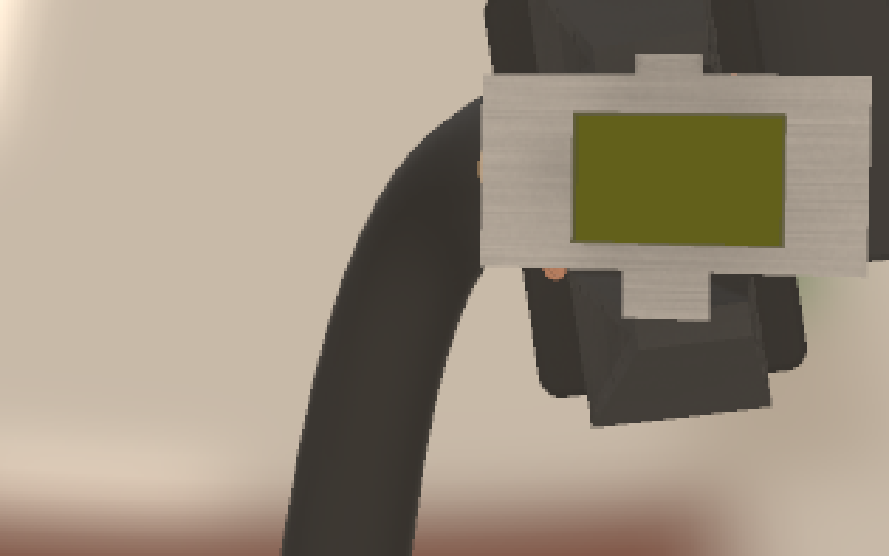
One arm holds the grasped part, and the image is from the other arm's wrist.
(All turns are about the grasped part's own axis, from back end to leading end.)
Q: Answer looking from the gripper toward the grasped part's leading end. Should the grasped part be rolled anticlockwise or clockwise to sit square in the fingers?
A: Clockwise
